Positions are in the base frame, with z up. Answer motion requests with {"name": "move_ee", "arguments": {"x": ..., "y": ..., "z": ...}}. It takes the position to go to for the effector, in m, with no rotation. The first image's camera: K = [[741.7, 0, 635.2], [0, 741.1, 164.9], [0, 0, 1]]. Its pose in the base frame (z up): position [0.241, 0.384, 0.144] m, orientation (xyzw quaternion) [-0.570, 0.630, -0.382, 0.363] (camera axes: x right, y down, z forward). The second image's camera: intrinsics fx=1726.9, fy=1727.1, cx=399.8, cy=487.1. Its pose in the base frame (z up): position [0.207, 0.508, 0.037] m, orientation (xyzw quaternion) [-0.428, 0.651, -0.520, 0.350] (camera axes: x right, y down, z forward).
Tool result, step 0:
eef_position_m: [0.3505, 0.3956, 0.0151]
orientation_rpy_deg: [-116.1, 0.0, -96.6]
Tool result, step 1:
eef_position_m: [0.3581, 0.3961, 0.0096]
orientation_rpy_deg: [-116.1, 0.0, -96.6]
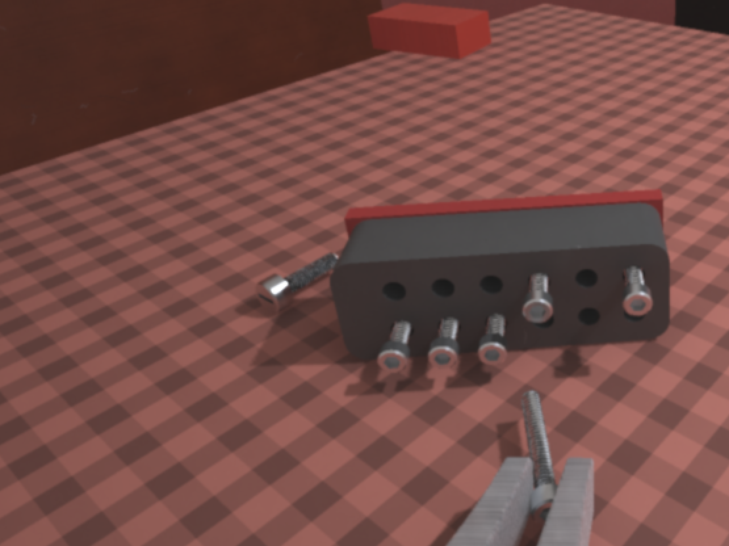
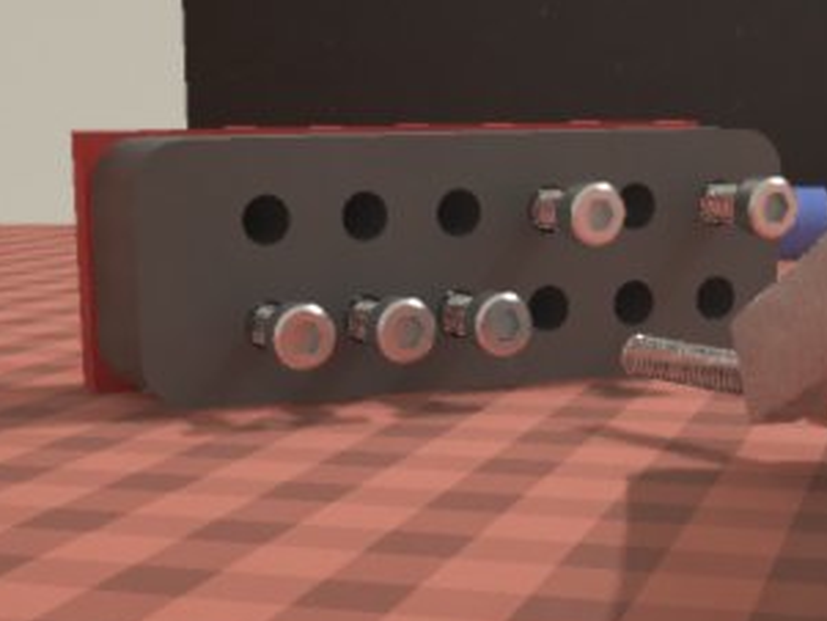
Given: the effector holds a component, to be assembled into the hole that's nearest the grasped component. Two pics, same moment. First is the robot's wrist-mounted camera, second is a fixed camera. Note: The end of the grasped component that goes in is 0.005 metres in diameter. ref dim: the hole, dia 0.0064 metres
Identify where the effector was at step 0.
[0.3505, 0.3956, 0.0151]
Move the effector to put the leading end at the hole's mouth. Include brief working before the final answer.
Now at [0.3581, 0.3961, 0.0096]
Move by [0.0278, -0.0026, 0.0027]
x: 0.3581 + 0.0278 = 0.3859
y: 0.3961 - 0.0026 = 0.3935
z: 0.0096 + 0.0027 = 0.0123
=> {"name": "move_ee", "arguments": {"x": 0.3859, "y": 0.3935, "z": 0.0123}}
